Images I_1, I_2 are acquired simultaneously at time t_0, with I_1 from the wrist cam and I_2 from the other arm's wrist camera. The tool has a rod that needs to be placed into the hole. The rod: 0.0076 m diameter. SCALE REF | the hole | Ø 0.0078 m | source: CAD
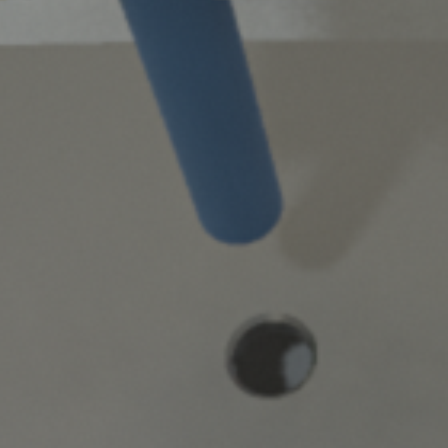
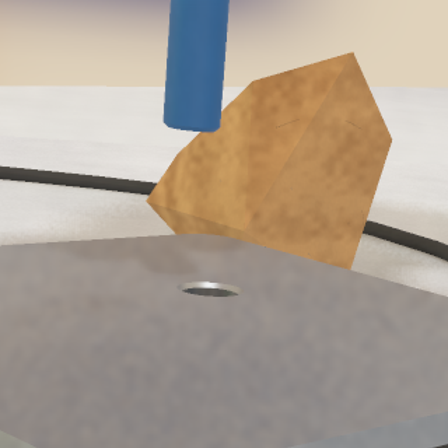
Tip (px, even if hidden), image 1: (240, 208)
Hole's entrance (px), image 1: (271, 355)
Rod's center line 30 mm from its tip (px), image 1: (184, 28)
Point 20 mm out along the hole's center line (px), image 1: (240, 270)
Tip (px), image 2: (191, 128)
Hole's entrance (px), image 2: (210, 289)
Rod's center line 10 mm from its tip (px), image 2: (196, 53)
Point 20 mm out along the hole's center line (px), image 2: (218, 141)
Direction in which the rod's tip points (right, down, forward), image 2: [-0.12, 0.96, 0.25]
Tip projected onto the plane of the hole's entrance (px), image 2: (183, 281)
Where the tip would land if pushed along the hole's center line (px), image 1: (272, 303)
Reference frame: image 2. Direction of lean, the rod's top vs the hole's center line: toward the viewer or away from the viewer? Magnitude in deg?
0°
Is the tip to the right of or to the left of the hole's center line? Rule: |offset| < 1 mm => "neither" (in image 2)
Left
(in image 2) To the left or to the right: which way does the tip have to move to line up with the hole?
Right
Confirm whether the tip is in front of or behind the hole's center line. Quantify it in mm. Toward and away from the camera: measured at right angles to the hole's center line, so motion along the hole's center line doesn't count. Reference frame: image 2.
Behind, 4 mm
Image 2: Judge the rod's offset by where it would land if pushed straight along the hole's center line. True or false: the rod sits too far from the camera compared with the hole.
True
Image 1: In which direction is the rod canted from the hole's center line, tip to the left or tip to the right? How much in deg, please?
Left, 1°
